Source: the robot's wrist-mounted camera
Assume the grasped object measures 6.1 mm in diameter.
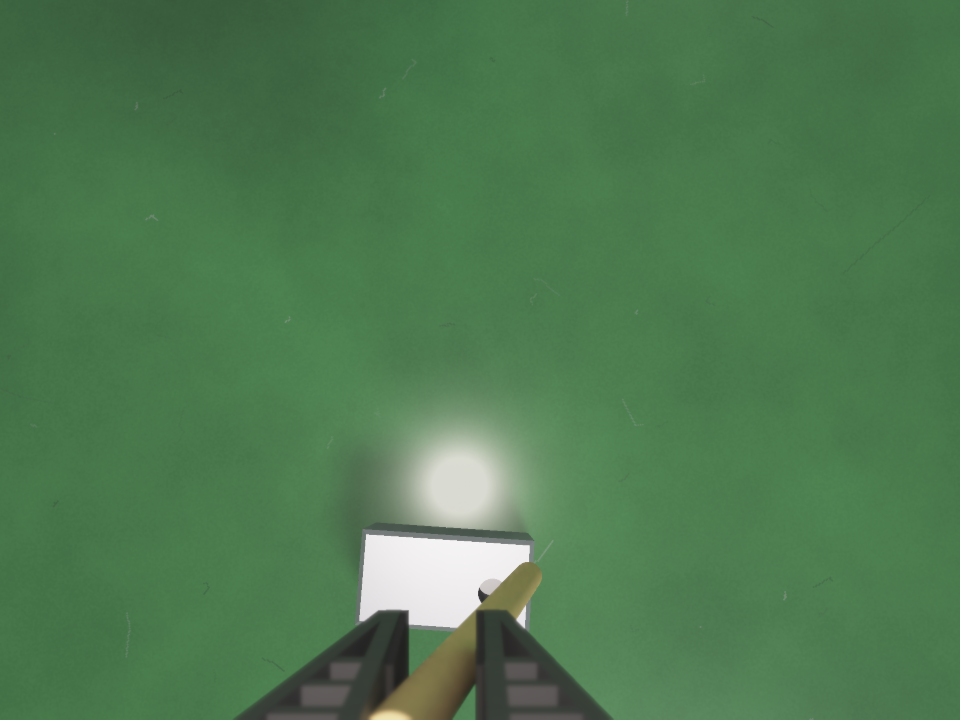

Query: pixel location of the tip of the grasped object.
(528, 575)

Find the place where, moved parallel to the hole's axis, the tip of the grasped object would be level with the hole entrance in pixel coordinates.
(523, 565)

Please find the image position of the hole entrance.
(492, 593)

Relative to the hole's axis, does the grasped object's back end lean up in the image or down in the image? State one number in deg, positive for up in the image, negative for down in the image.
0

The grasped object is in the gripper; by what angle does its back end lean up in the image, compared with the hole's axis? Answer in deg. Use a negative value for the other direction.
0

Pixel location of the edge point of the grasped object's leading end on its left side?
(514, 575)

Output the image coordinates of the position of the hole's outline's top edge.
(492, 578)

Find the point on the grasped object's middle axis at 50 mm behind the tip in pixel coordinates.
(503, 607)

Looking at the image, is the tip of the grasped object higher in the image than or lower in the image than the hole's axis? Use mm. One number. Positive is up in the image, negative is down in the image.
+6.7

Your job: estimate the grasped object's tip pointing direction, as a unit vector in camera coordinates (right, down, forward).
[0.14, 0.12, 0.98]

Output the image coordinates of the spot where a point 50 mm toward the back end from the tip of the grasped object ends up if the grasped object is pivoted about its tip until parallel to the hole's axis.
(543, 606)

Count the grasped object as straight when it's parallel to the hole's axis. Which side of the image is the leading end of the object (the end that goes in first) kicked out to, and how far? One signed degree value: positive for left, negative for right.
-8°

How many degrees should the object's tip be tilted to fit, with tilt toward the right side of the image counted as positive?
-8°

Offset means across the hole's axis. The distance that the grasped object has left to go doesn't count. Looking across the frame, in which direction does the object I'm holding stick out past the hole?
To the right.
